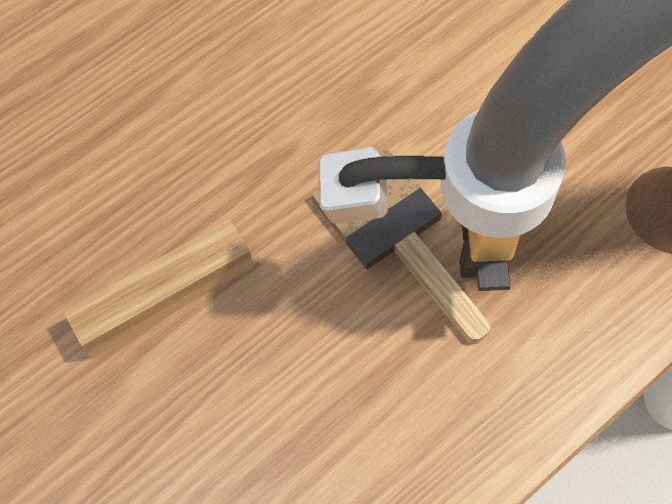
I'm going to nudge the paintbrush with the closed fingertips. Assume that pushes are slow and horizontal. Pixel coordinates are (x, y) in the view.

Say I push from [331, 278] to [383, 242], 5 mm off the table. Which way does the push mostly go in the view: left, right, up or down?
right

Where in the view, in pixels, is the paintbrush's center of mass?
[396, 231]

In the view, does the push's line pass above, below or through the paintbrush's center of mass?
Through it

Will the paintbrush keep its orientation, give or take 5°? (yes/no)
yes
